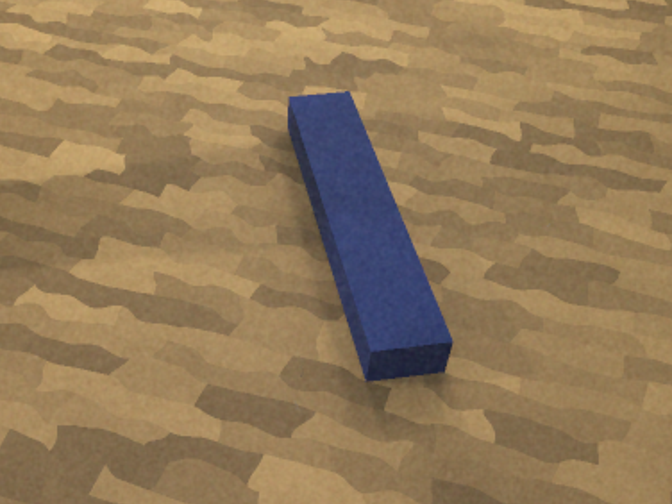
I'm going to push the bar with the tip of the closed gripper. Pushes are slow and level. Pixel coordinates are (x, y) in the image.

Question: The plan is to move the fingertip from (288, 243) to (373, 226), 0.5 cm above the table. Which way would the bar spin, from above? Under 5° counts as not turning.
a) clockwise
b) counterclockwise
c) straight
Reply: b
